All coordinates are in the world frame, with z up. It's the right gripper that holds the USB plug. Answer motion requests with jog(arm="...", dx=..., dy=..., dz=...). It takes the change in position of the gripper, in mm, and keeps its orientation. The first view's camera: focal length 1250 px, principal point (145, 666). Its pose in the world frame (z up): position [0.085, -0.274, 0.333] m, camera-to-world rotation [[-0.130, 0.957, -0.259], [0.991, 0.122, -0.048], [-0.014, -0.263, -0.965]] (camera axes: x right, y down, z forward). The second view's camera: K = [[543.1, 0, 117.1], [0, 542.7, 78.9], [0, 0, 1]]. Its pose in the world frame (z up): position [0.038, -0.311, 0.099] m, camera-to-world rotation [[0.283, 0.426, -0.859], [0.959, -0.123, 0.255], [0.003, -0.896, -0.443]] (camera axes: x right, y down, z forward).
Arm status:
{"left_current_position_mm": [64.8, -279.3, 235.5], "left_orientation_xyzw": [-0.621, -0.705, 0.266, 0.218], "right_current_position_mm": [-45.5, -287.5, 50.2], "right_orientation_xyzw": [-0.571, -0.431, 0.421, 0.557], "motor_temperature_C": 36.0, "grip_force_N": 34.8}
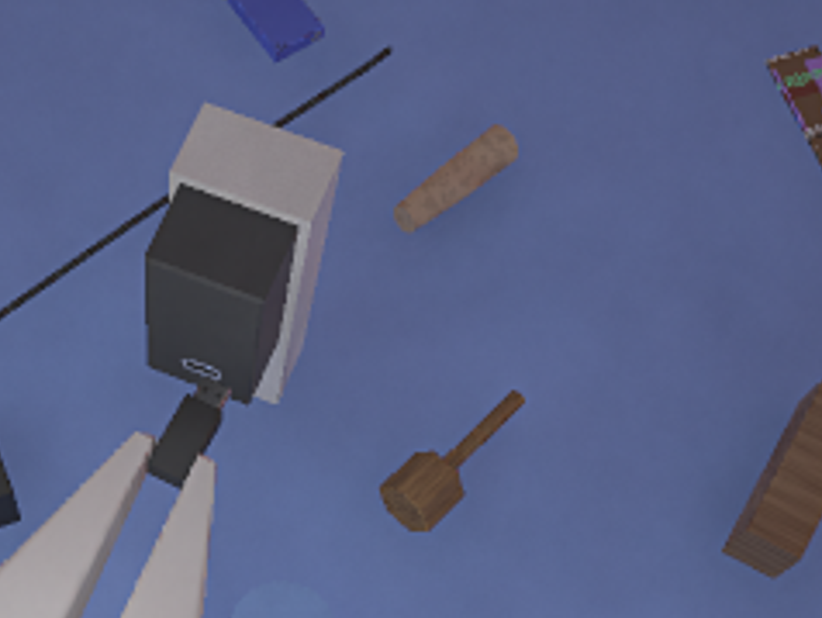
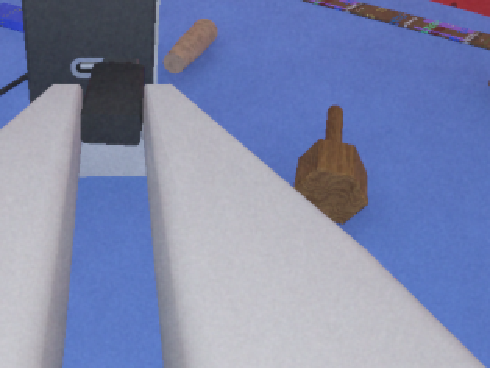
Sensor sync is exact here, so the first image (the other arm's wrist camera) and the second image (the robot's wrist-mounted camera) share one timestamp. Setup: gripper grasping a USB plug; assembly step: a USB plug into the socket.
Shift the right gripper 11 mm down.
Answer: jog(arm="right", dx=0.0, dy=0.0, dz=-11.0)
